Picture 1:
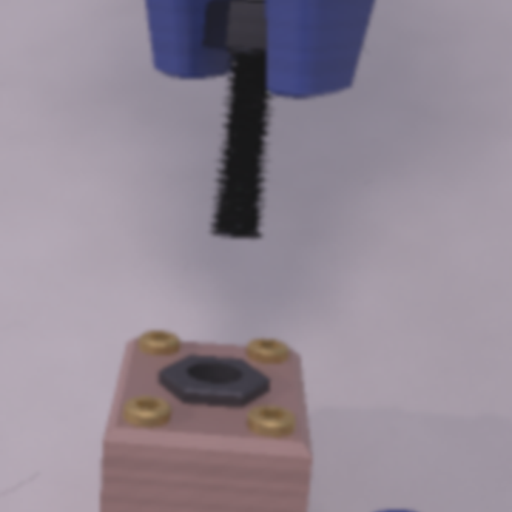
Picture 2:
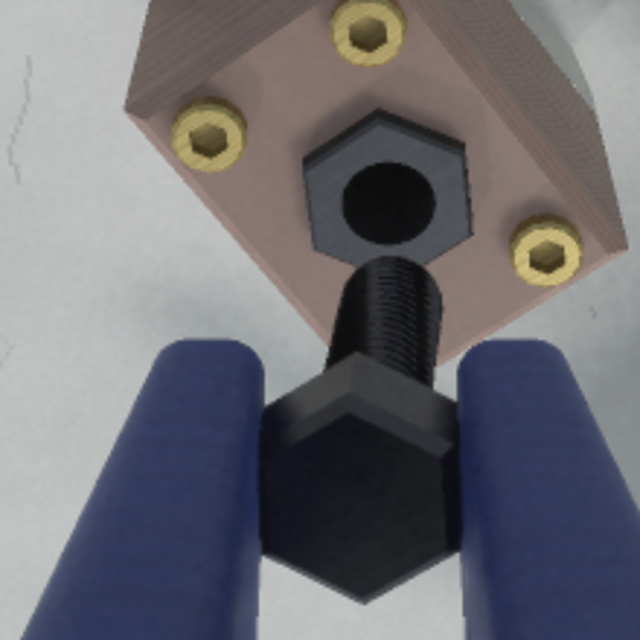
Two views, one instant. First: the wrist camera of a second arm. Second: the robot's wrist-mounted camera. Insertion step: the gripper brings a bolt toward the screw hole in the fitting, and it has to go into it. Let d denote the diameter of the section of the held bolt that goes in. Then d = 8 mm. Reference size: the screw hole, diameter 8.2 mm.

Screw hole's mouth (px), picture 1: [214, 372]
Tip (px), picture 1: [235, 236]
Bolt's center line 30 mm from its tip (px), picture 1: [256, 21]
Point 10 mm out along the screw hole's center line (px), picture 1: [219, 307]
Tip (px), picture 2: [392, 301]
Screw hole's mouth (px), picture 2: [388, 204]
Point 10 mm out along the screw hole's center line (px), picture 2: [390, 263]
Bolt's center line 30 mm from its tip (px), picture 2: [359, 485]
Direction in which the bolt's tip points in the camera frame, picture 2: [0.08, -0.23, 0.97]
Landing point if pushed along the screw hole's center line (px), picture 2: [389, 177]
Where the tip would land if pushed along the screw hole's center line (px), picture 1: [225, 368]
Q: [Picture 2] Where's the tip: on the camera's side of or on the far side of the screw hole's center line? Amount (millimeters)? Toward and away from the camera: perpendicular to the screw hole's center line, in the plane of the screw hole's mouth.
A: Camera's side, 2.6 mm
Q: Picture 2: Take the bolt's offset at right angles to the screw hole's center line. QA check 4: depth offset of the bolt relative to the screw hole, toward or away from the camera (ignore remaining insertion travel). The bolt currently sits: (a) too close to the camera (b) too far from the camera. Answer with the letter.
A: a
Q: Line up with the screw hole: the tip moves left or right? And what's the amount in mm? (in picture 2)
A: Left, 0.1 mm
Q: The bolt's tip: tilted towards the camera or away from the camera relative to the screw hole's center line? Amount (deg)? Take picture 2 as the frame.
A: Away, 9°
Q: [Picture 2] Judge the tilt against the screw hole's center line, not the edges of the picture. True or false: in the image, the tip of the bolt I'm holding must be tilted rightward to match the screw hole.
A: False
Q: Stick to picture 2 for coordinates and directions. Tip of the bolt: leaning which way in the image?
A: Right
